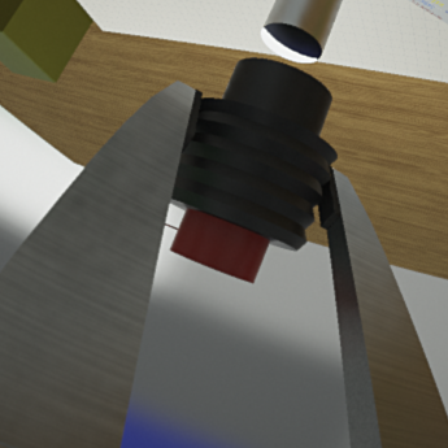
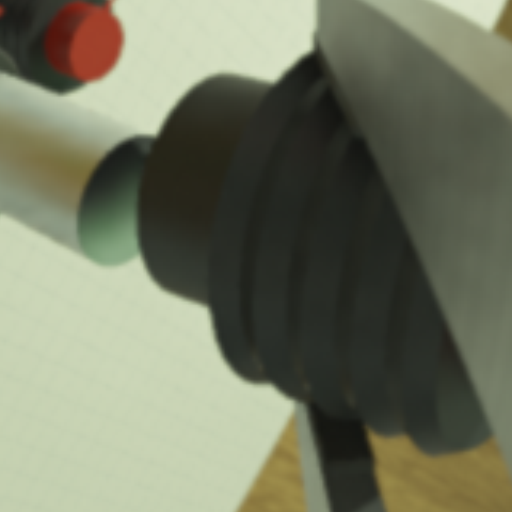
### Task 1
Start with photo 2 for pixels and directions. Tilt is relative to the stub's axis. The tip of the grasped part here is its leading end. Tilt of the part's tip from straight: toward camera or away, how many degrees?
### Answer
Toward, 2°

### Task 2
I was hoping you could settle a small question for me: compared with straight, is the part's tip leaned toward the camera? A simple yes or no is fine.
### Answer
Yes

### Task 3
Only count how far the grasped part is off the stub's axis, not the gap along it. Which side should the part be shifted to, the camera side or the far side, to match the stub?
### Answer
The camera side, 1.3 mm.

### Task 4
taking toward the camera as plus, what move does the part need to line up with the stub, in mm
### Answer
+1.3 mm

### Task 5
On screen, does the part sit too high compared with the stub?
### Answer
Yes

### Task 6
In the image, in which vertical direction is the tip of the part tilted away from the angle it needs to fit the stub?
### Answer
Down

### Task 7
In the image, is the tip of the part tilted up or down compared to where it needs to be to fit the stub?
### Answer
down
